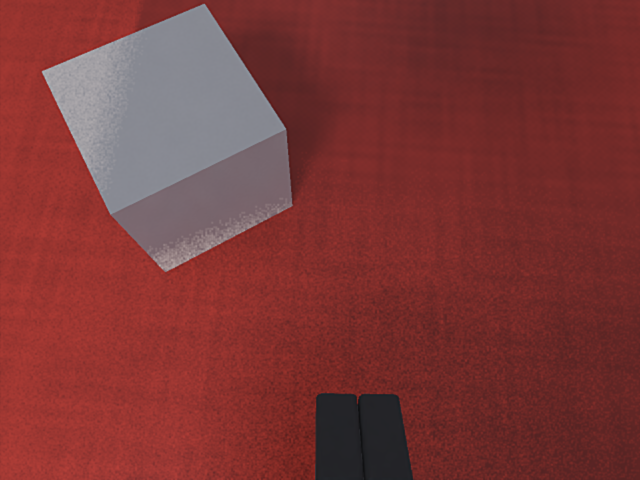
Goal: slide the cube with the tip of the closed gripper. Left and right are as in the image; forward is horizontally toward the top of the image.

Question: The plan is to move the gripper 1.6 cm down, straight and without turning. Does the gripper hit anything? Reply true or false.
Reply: false

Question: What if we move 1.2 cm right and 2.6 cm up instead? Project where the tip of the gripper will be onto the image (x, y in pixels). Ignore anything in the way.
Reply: (464, 401)
